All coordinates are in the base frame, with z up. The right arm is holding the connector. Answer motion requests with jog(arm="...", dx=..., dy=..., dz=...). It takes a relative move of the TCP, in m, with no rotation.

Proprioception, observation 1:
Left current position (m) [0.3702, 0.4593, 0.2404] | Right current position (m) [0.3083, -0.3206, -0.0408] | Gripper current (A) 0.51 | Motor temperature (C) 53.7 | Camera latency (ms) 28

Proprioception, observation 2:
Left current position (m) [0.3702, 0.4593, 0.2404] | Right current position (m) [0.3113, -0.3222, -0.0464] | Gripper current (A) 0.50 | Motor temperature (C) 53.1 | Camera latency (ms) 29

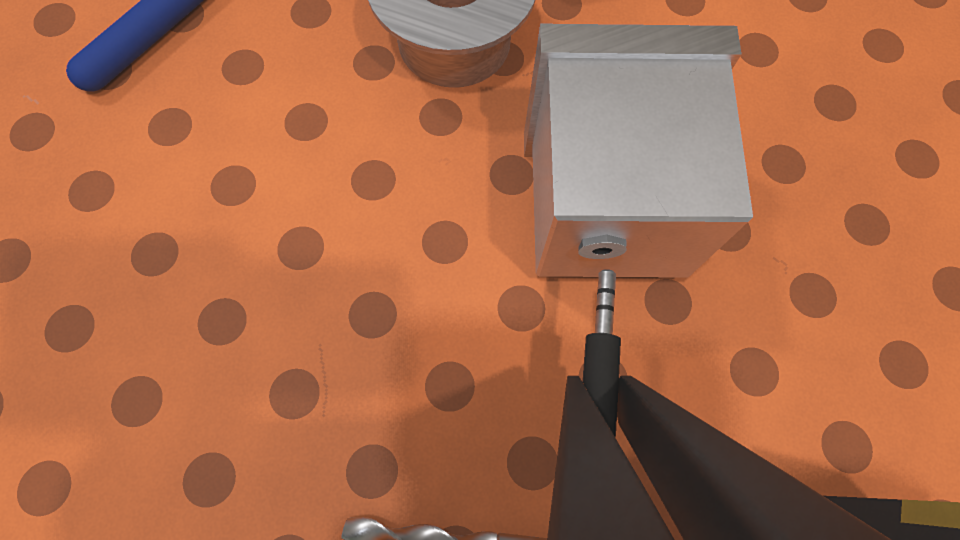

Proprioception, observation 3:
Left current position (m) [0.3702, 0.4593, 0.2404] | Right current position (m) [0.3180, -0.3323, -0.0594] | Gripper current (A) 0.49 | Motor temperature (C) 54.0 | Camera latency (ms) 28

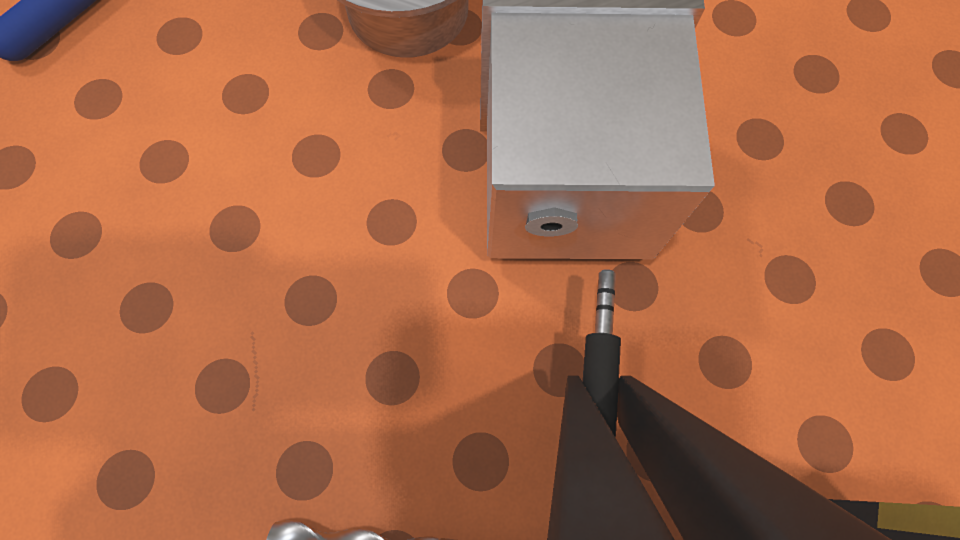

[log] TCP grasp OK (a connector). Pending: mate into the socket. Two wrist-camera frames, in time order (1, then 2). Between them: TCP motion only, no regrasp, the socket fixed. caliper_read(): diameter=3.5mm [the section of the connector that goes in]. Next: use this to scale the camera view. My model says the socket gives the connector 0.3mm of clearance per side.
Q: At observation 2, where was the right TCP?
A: [0.3113, -0.3222, -0.0464]
